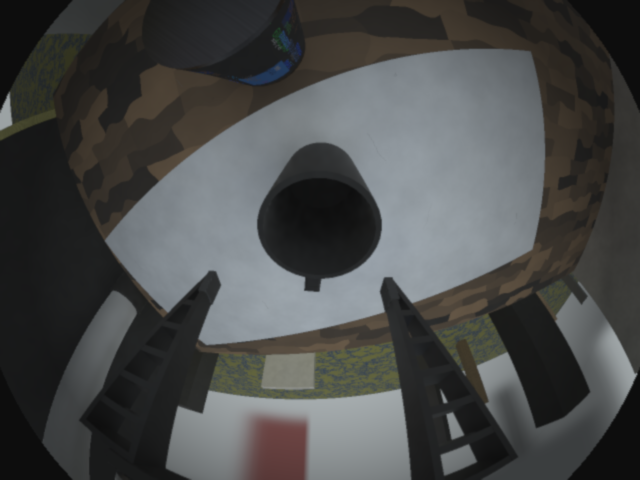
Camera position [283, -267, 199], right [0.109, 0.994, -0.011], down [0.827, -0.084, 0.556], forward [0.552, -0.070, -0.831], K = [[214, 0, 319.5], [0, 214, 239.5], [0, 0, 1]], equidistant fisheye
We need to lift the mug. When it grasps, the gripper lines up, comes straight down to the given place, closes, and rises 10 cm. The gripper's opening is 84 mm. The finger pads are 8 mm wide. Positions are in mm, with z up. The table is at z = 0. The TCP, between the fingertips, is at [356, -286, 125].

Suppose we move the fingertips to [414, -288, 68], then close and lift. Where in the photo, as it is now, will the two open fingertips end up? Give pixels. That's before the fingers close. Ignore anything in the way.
[266, 281] and [361, 284]

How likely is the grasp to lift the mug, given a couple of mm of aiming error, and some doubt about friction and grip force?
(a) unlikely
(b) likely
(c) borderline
a

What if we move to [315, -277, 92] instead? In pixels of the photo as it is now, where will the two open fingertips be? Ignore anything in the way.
[233, 178] and [387, 181]

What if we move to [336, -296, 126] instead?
[188, 249] and [363, 255]

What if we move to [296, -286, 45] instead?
[239, 138] and [356, 137]

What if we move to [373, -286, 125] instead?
[230, 299] and [378, 305]

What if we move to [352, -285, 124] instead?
[220, 270] and [384, 276]

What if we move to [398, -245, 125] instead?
[308, 323] and [434, 318]

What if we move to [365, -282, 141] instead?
[223, 312] and [393, 318]

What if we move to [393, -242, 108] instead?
[312, 297] and [431, 295]
